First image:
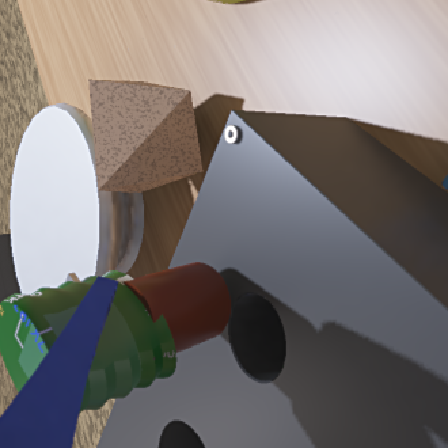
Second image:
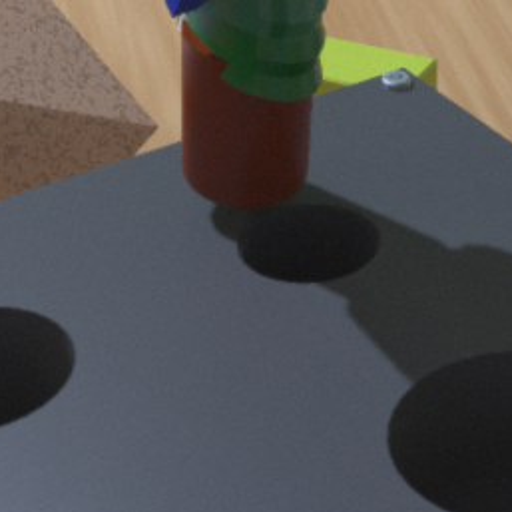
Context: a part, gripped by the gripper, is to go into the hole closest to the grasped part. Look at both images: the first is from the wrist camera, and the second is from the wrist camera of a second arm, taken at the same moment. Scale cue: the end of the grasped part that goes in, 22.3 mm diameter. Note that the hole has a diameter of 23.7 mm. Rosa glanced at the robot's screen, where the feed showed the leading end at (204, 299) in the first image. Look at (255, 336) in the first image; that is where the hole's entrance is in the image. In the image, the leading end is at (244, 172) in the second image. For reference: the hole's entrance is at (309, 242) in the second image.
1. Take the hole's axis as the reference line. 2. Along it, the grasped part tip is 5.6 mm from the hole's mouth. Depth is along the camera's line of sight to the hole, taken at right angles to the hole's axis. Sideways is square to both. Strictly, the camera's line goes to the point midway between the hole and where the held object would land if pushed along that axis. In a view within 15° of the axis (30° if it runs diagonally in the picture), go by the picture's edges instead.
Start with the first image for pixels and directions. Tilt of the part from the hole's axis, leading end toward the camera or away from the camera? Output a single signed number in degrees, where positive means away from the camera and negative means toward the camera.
7
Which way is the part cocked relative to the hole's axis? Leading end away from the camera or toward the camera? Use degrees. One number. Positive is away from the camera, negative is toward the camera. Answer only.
7
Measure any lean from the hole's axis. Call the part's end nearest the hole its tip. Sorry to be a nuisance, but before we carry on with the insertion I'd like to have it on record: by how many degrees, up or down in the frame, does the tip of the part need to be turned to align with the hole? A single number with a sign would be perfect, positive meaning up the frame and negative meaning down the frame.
-5°
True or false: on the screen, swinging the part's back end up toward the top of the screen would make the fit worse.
False
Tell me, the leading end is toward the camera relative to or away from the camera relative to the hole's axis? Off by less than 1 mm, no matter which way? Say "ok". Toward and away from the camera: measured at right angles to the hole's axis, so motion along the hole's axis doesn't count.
away
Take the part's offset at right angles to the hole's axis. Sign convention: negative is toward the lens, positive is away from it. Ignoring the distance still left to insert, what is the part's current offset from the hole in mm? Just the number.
12.6
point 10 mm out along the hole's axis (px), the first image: (228, 344)
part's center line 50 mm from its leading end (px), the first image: (53, 349)
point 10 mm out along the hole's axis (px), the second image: (305, 191)
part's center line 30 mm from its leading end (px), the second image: (249, 20)
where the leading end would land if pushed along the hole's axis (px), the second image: (247, 199)
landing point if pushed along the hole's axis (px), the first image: (219, 296)
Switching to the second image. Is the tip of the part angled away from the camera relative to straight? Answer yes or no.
yes
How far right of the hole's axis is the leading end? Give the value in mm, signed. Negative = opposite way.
-10.1
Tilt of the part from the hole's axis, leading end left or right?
left
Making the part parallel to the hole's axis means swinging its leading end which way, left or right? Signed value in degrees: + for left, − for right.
-6
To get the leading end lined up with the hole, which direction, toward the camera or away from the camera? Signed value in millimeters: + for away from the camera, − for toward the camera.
-15.4
